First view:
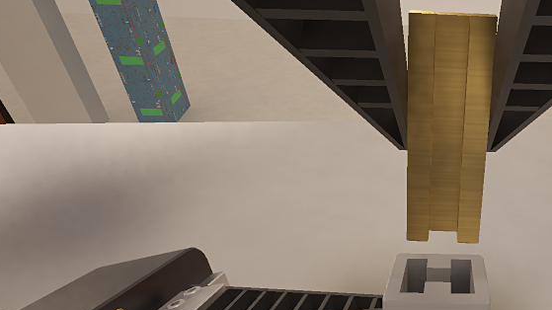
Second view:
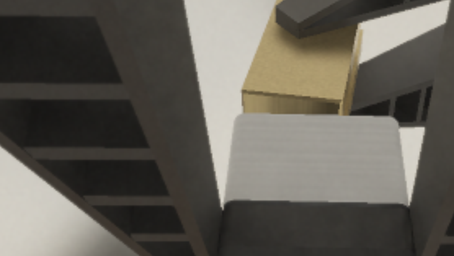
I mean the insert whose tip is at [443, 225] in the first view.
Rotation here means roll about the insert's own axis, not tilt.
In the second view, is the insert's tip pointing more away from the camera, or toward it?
Toward
